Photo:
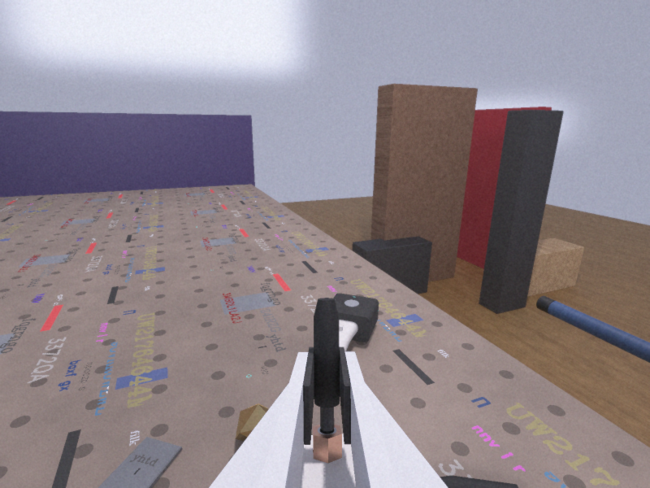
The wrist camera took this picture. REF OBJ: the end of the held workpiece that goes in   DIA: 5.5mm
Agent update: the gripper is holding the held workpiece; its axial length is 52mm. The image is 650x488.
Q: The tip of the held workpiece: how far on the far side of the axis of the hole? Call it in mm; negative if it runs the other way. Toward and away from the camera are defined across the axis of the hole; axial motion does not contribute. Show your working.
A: Tip at [327, 429], hole at [327, 430]
Gap along the axis ≈ 0.9 mm
Pushed straight in, it lands at [327, 432]
Its miss has a component of 1.8 px to the near side
Scale that way ≈ 1.28 px/mm
Offset = 1.8 / 1.28 = 1.4 mm
Answer: -1.4
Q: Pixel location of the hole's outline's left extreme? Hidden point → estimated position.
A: [319, 430]
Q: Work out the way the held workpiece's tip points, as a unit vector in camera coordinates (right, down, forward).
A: [0.01, 1.00, 0.02]
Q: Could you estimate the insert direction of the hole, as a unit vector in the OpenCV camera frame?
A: [0.01, 1.00, 0.02]
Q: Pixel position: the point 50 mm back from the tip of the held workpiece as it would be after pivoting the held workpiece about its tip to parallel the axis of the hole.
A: [326, 303]
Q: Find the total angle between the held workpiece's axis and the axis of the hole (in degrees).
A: 0°
